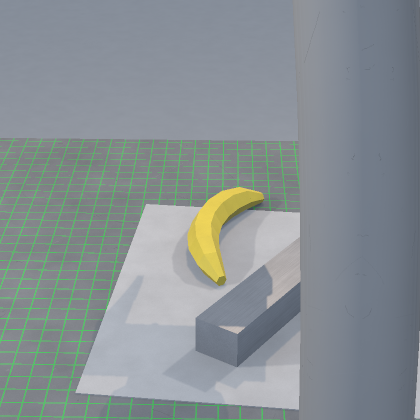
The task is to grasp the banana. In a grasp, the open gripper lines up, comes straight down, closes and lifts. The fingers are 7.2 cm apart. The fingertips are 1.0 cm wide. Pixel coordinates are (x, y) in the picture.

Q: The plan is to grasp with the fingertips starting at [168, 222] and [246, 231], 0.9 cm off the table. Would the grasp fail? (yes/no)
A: no
